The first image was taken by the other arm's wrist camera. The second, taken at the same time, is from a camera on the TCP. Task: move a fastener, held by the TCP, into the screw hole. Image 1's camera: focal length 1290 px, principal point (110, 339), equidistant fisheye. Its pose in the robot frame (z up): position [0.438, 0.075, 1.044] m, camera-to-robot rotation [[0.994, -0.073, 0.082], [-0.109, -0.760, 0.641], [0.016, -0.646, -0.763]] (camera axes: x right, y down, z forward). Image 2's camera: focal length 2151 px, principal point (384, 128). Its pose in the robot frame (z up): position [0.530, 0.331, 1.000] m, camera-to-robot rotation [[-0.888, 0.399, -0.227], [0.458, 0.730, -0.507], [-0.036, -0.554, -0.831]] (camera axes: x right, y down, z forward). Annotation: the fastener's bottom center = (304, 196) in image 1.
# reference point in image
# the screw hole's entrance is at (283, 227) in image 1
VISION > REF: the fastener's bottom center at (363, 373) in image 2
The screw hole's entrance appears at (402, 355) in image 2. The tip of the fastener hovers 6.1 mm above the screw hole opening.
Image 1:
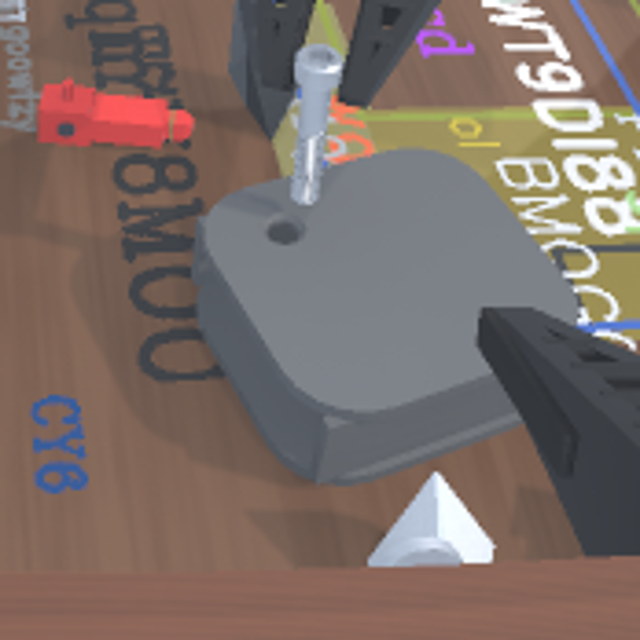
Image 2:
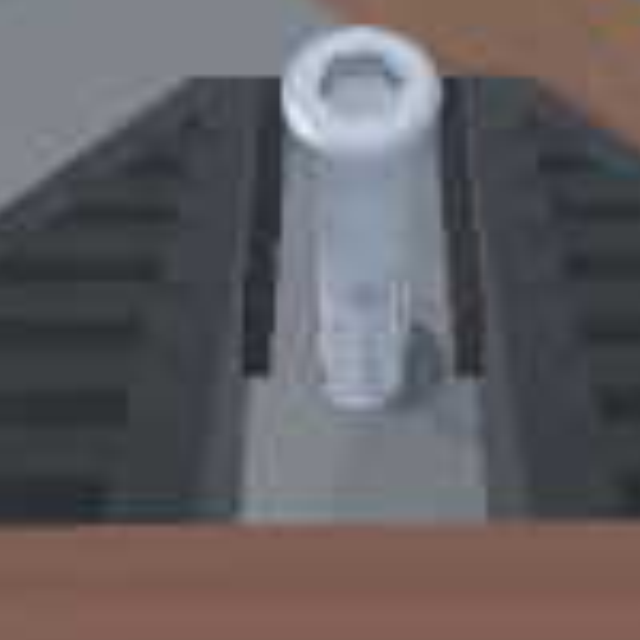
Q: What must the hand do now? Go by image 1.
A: Tilt the fastener's upper end 2° right, pivoting on its bottom. Move the fastener 3 mm left and 4 mm towards the camera. Then slide it straight in.
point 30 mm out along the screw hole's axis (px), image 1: (300, 119)
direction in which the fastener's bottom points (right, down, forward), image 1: [0.02, 0.66, 0.75]
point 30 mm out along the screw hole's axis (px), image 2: (389, 137)
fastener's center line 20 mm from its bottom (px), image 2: (362, 232)
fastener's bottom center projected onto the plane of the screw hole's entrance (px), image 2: (366, 411)
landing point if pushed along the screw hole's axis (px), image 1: (301, 217)
